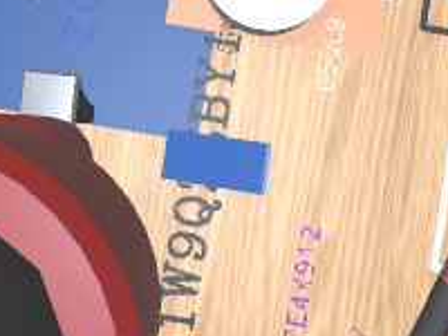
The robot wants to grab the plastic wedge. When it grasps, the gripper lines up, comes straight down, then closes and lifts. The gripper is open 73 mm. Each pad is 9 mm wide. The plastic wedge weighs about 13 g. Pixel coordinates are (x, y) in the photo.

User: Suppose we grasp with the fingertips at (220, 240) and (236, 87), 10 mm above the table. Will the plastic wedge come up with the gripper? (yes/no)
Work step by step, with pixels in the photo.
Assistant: Way in: clear.
The fingers overlap it by 6 mm from their tips.
Width at the pads: 23 mm
Once gripped, the pads press on it head-on.
Weight: about 13 g
Center of mass: (227, 162), 0 mm horizontally from the middle of where it's gripped
The pads can hold that.
Answer: yes
